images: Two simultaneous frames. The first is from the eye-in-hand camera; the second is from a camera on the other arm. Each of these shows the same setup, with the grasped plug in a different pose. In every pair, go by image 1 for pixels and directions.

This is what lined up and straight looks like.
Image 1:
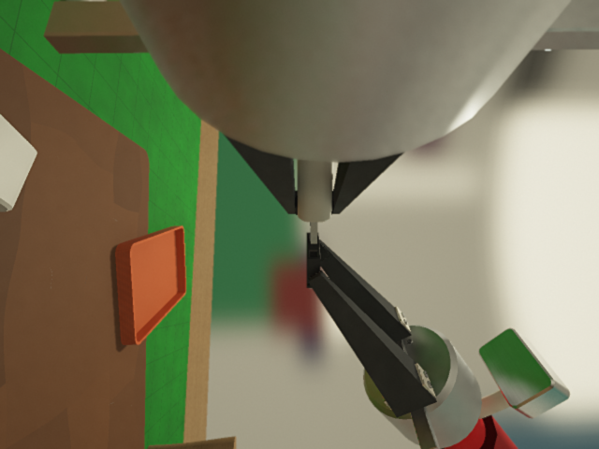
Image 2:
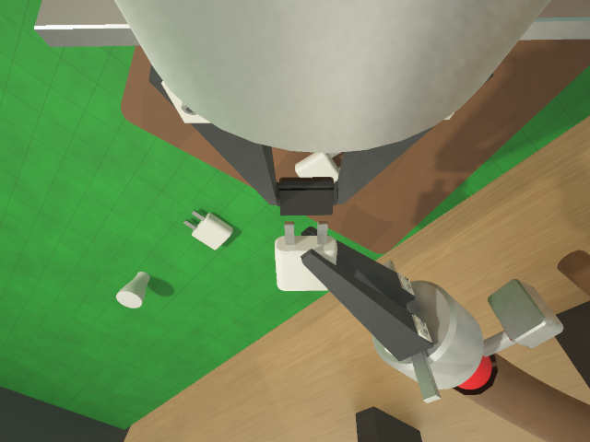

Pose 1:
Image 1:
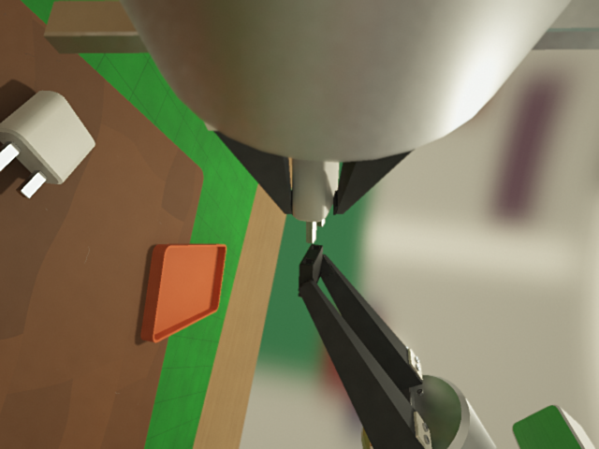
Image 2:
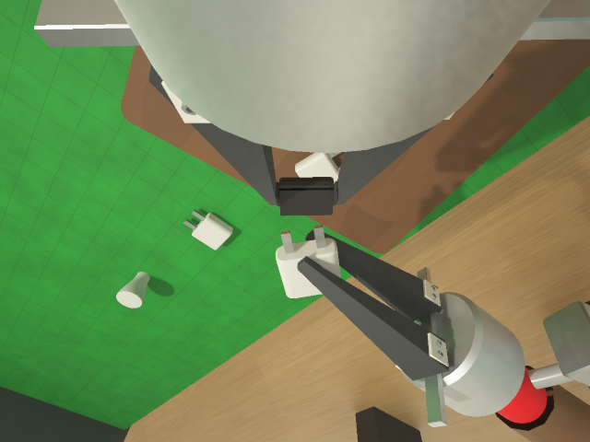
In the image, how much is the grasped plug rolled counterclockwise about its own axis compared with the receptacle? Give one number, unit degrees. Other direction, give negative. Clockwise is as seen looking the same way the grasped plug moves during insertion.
-4
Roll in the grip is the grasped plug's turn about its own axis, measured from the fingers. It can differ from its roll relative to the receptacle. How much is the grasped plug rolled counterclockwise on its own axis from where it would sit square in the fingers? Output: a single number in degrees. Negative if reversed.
-17
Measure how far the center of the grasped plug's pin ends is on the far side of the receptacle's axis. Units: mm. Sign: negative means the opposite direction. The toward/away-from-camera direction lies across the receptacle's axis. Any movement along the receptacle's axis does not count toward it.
3
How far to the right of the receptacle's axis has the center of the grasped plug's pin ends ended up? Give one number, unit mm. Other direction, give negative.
2
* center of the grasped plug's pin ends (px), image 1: (315, 232)
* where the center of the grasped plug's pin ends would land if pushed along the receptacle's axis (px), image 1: (314, 252)
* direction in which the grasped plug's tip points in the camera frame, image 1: [0.01, 0.88, 0.47]
